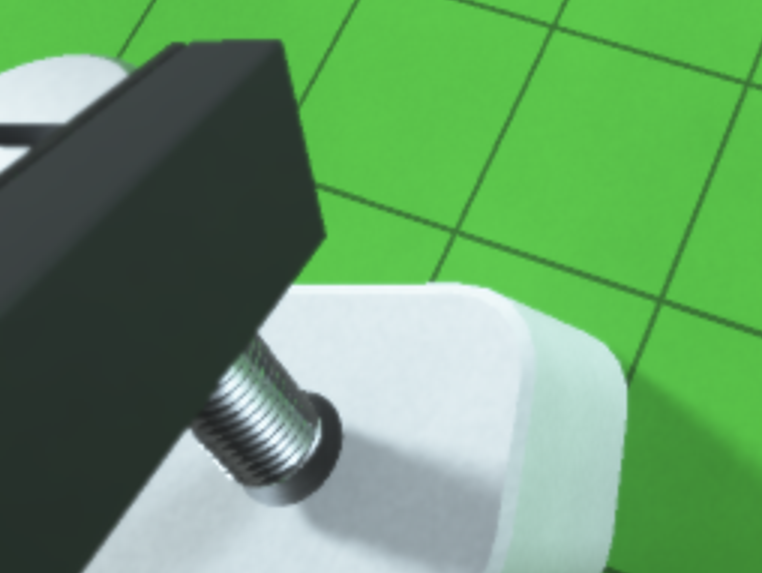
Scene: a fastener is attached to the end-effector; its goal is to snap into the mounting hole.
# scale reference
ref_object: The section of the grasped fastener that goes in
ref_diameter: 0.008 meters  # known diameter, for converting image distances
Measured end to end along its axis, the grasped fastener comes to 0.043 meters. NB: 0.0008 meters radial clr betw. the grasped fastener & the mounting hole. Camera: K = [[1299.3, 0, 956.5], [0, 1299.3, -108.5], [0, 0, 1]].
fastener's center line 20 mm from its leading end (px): [174, 322]
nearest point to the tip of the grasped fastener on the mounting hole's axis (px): [267, 444]
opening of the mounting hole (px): [289, 447]
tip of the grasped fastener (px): [275, 444]
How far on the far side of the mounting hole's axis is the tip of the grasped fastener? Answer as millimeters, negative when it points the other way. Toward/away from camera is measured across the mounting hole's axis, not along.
-0.7
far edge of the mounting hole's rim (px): [240, 441]
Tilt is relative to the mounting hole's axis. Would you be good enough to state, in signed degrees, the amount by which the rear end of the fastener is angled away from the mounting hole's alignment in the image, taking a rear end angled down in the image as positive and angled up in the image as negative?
-22°
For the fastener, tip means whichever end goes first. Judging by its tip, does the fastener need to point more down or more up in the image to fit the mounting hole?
up
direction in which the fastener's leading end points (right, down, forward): [0.04, 0.75, 0.66]
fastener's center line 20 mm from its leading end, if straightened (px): [125, 425]
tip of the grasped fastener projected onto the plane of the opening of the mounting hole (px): [297, 447]
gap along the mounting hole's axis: 3.6 mm
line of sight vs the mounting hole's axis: 30 degrees
